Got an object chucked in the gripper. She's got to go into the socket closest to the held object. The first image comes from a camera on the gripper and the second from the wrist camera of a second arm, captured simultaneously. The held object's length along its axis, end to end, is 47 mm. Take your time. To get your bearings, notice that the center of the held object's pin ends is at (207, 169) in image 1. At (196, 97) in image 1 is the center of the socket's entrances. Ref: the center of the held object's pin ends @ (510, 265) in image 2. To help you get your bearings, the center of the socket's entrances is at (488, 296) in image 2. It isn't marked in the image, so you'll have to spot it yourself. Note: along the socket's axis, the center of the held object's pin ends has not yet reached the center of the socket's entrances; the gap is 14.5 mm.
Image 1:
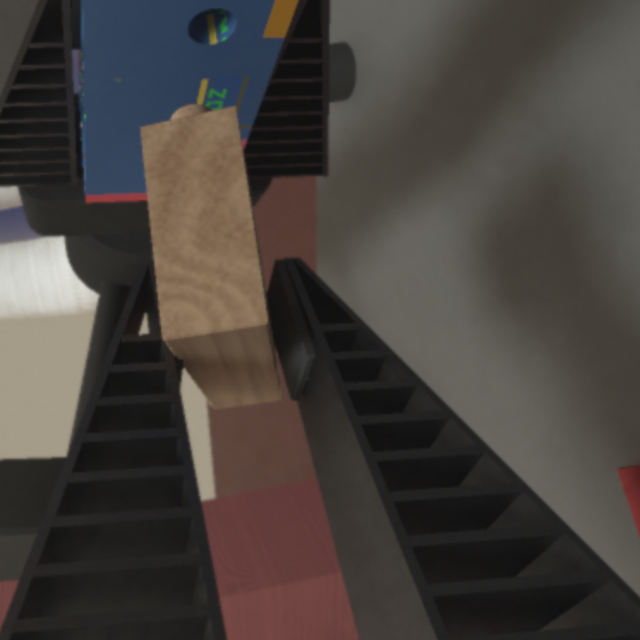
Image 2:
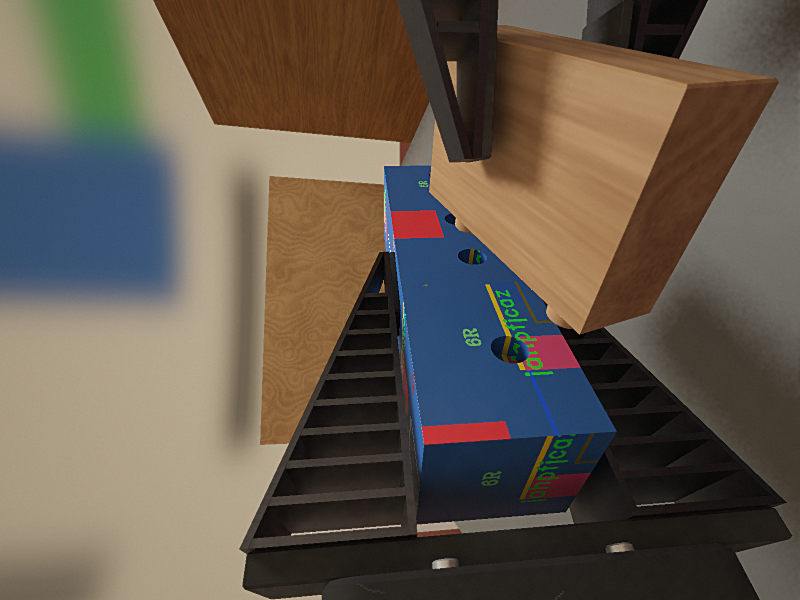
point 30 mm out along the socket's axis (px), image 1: (210, 220)
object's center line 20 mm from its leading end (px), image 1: (218, 252)
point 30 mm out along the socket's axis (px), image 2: (508, 198)
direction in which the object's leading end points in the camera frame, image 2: [-0.03, 0.77, 0.63]
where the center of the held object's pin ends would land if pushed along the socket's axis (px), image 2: (500, 309)
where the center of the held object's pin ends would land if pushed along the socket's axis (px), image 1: (200, 113)
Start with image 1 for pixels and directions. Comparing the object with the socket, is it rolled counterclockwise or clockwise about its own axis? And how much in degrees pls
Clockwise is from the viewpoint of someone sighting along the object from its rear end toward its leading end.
17.2 degrees counterclockwise
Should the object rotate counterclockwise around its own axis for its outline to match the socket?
no
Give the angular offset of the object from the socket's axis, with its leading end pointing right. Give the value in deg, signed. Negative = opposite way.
-0.7
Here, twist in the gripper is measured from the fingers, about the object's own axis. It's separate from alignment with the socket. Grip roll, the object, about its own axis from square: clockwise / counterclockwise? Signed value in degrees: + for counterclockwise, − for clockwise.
17.2
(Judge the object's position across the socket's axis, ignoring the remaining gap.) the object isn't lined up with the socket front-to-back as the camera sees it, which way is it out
back, away from the camera
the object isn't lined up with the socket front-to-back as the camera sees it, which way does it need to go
forward, toward the camera
